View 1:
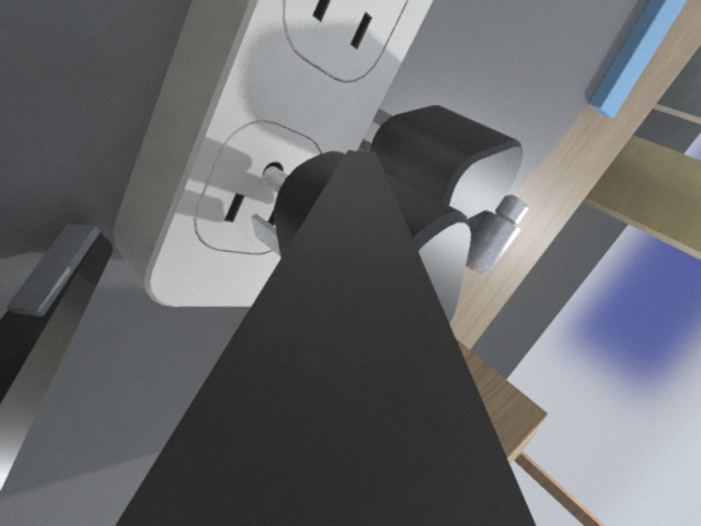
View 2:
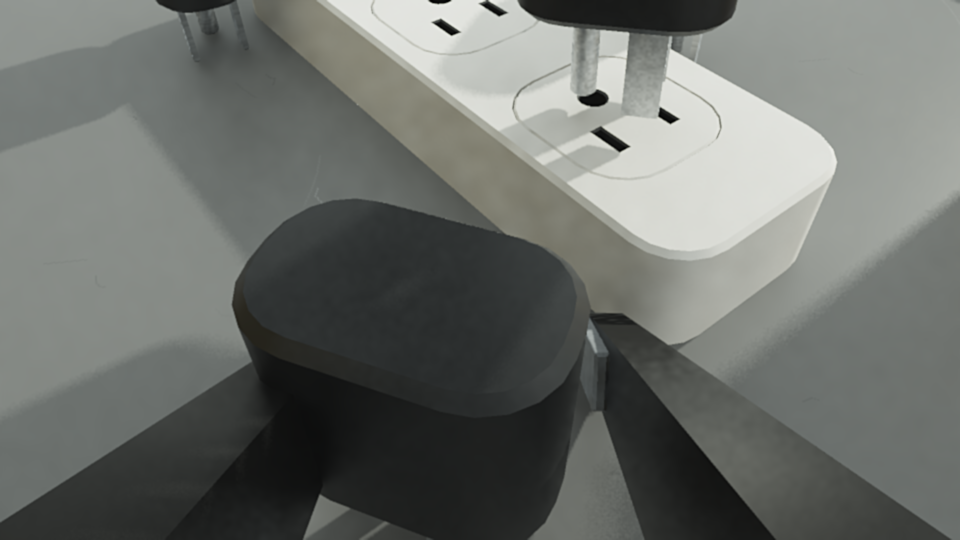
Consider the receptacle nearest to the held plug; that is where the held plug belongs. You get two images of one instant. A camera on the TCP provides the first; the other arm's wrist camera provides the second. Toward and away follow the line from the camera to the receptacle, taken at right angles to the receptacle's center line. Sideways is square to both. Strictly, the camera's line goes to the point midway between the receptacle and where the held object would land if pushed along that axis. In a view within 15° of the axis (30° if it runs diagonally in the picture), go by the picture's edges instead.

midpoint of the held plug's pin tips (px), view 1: (273, 196)
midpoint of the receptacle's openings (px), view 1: (263, 194)
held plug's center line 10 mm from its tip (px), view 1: (298, 213)
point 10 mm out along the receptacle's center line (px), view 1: (285, 213)
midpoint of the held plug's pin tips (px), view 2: (615, 94)
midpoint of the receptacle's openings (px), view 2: (615, 112)
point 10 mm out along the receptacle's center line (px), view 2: (622, 64)
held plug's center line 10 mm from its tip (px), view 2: (620, 42)
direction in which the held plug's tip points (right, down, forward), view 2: [0.04, 0.72, 0.69]
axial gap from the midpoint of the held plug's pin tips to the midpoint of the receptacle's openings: 3 mm
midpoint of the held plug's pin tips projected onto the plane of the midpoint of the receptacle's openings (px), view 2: (612, 108)
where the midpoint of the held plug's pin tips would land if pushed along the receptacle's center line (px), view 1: (266, 191)
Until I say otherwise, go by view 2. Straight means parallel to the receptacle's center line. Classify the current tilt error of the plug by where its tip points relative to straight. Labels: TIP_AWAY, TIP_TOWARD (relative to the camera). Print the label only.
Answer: TIP_TOWARD
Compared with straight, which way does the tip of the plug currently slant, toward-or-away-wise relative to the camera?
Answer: Toward the camera
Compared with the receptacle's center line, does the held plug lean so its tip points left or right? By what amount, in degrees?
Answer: 2° right
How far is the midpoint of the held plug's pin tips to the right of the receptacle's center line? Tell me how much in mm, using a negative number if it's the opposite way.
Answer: 0
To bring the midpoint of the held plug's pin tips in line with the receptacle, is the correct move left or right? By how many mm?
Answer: 0 mm
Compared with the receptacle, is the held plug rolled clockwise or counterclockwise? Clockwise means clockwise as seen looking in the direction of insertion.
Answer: counterclockwise
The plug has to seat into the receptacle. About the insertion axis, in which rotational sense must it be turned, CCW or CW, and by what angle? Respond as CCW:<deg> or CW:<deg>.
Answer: CW:36
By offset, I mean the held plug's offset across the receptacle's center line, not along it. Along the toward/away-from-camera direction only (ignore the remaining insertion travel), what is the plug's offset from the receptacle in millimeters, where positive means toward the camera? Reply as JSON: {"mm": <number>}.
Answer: {"mm": -1}
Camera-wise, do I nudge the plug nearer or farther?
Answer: nearer
